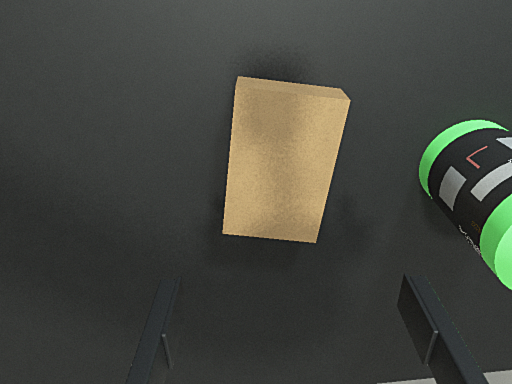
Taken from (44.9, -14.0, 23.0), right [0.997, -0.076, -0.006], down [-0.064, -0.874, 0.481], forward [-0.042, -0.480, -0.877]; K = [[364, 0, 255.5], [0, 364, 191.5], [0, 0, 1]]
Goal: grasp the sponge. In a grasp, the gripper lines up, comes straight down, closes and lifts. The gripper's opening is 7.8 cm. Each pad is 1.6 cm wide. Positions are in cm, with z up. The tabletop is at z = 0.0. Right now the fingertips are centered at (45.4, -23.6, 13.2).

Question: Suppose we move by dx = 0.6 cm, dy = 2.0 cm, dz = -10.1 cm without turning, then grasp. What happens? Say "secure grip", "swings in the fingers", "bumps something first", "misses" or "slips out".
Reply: misses
